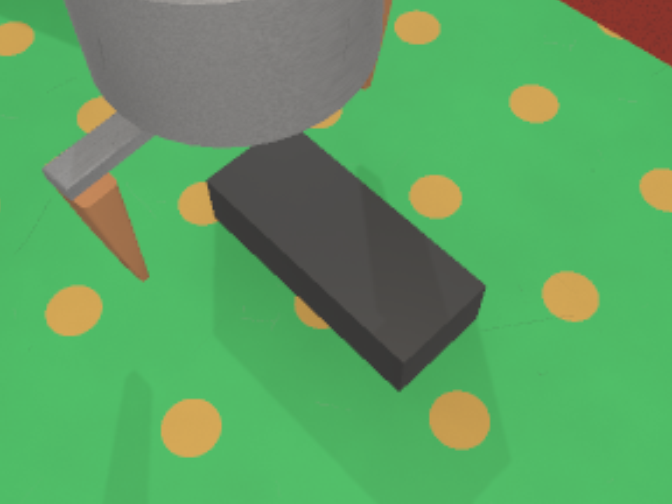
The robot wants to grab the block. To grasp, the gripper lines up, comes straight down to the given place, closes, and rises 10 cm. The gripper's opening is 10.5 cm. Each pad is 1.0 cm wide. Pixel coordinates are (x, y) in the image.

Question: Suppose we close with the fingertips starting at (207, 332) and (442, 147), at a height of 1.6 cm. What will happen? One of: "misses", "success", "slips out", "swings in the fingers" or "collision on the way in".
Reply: success
